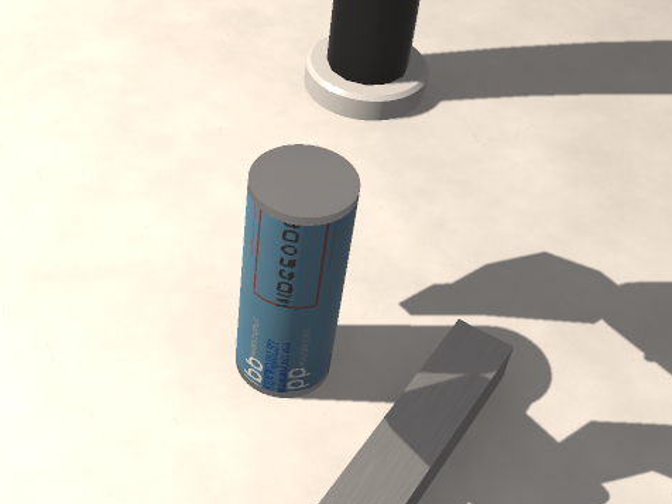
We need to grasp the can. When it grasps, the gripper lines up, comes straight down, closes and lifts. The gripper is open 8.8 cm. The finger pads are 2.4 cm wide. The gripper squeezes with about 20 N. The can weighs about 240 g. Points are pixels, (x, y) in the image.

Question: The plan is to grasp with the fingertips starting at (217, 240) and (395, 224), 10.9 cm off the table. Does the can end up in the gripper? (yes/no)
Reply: yes
